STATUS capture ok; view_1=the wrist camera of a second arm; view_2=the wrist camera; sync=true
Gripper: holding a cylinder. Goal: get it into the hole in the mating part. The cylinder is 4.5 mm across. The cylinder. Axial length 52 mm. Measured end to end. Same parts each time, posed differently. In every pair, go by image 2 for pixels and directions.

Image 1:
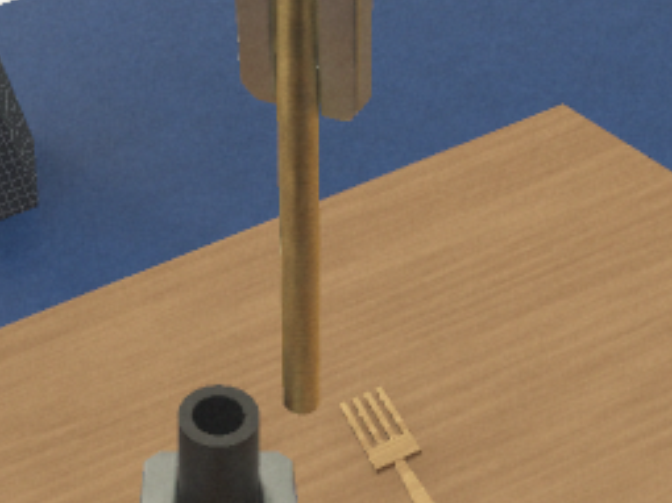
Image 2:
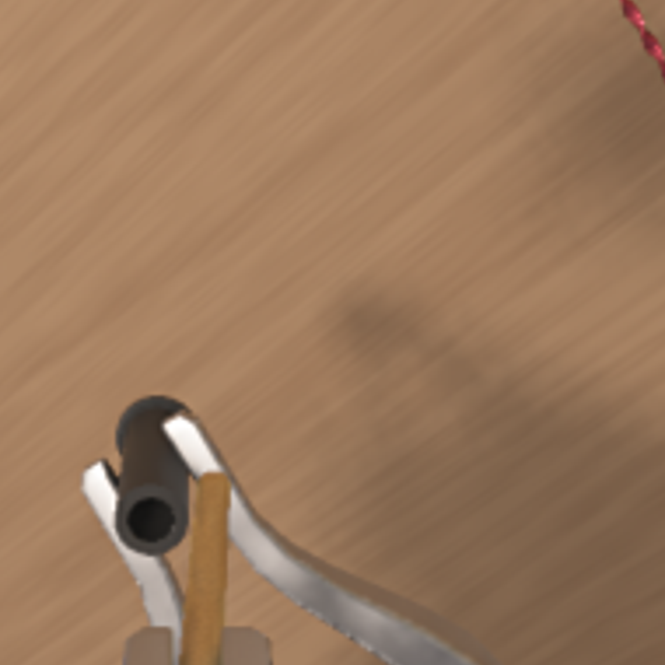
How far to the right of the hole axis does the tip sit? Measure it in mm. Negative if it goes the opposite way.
8
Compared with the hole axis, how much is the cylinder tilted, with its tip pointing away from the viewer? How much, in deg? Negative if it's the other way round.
0
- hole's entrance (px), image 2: (151, 520)
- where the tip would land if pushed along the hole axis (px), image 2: (213, 480)
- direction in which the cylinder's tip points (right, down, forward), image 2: [0.04, -0.13, 0.99]

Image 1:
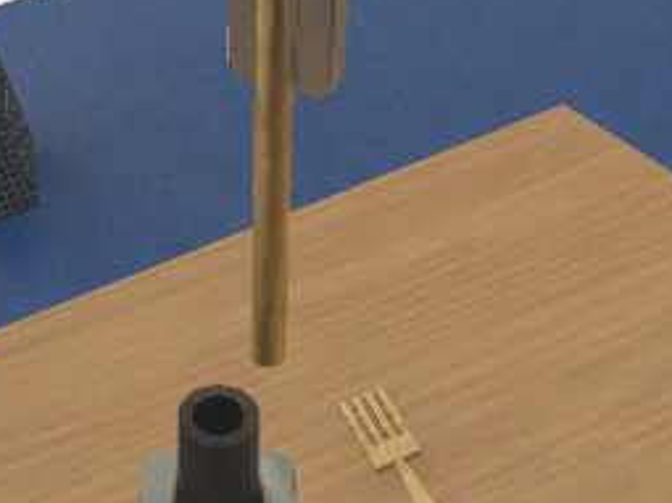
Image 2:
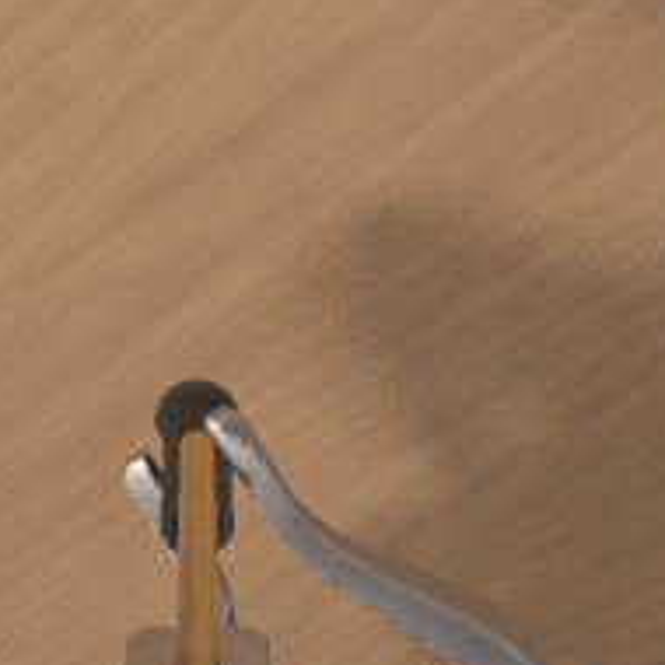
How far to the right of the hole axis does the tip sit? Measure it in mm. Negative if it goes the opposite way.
0
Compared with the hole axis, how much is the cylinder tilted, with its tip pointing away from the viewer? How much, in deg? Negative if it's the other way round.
0
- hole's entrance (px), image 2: (196, 525)
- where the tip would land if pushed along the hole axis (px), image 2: (197, 445)
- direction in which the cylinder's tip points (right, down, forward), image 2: [-0.01, -0.27, 0.96]

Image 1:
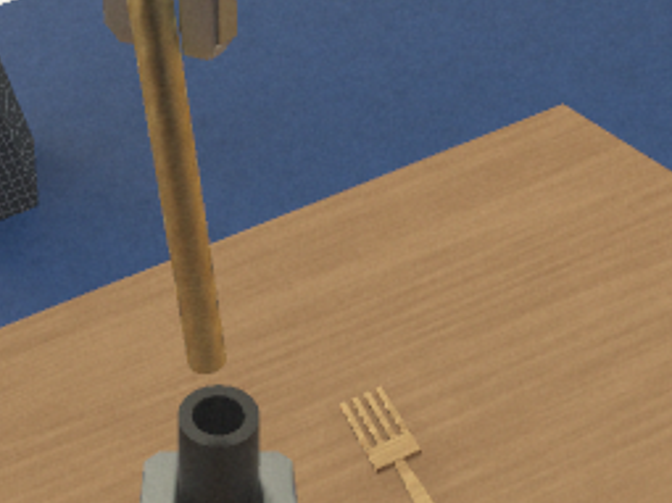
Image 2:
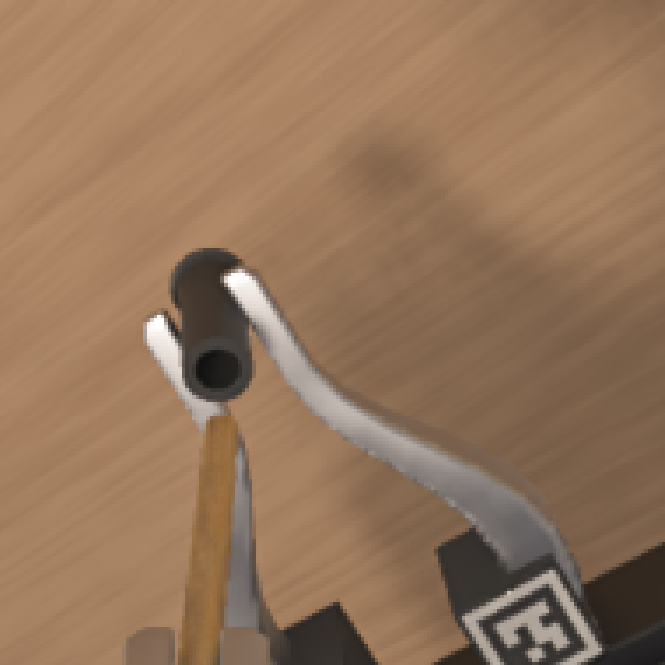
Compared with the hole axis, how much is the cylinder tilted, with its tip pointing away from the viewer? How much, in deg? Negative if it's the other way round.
-4
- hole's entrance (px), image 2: (217, 370)
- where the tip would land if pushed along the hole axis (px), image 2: (218, 388)
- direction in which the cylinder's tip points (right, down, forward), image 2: [0.06, -0.33, 0.94]

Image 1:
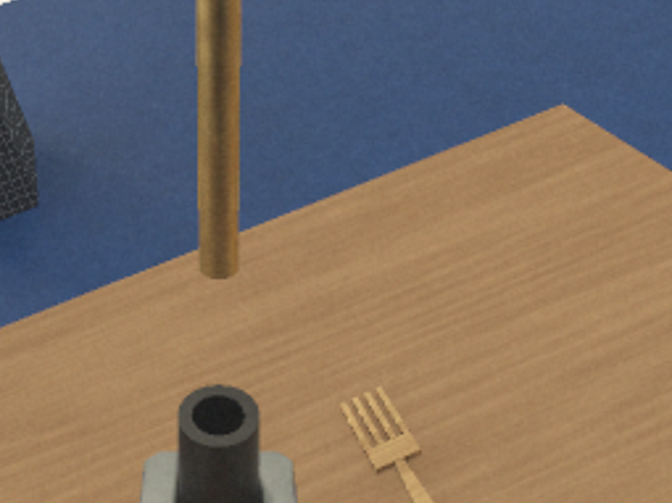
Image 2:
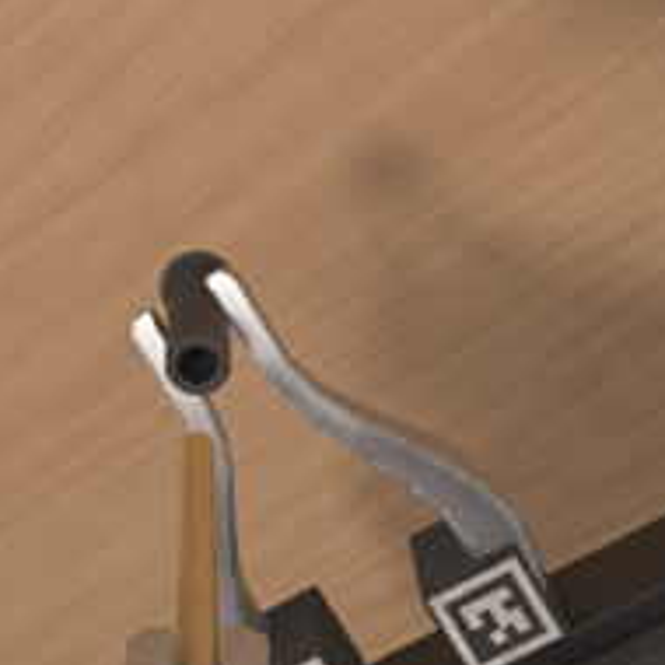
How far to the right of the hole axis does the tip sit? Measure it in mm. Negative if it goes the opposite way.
0
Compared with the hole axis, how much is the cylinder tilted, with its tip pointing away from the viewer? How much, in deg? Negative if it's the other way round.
0
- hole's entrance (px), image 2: (197, 365)
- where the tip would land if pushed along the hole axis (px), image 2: (197, 365)
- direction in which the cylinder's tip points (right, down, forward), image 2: [-0.01, -0.27, 0.96]

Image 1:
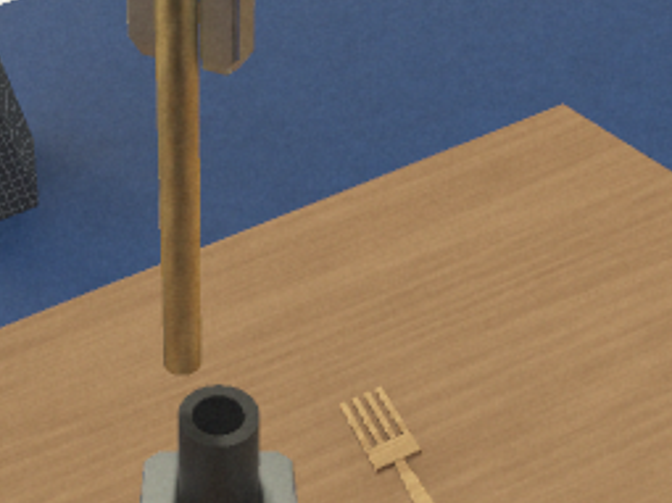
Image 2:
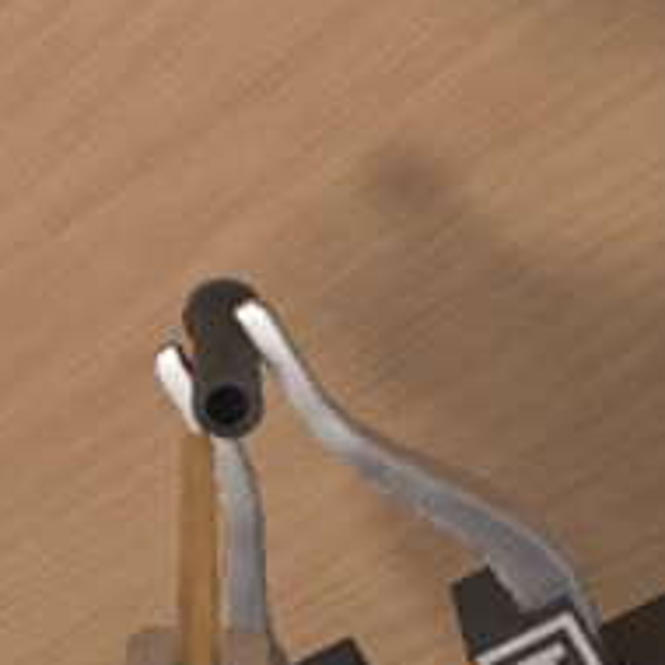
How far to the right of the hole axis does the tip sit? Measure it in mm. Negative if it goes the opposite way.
-4
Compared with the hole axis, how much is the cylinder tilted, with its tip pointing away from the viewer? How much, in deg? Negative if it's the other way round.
0
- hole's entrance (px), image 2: (228, 406)
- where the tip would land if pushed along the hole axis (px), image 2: (197, 417)
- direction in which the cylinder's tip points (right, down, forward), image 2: [-0.01, -0.27, 0.96]
